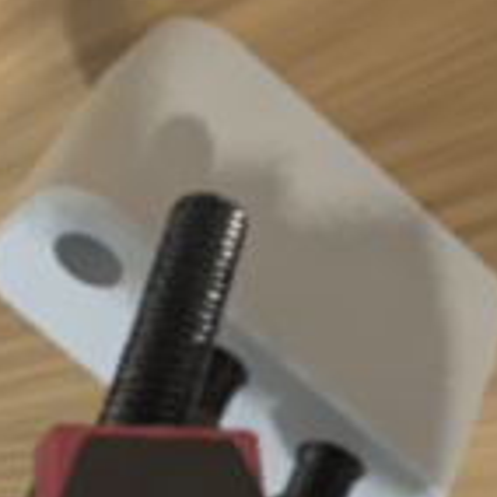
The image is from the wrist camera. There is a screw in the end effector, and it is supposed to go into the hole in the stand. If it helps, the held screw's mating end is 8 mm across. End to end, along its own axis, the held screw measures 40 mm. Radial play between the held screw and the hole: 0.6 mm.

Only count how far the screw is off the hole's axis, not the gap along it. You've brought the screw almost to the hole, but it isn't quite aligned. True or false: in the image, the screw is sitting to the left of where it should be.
False
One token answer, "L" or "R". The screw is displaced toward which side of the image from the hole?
R
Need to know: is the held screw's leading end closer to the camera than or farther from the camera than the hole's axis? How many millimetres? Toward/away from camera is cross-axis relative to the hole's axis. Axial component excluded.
closer, 22 mm
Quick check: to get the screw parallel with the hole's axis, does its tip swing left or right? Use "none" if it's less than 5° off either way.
right
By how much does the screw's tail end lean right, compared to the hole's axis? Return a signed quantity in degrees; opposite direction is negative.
9.6
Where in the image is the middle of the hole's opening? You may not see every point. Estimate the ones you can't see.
(87,260)
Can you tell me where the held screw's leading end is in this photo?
(210,216)
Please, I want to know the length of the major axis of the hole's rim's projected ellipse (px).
78 px
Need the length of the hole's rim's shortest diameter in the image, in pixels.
45 px
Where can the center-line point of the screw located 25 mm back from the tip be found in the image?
(142,424)
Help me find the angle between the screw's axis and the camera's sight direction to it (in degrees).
49.8°
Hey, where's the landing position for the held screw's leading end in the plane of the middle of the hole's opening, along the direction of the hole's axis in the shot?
(223,193)
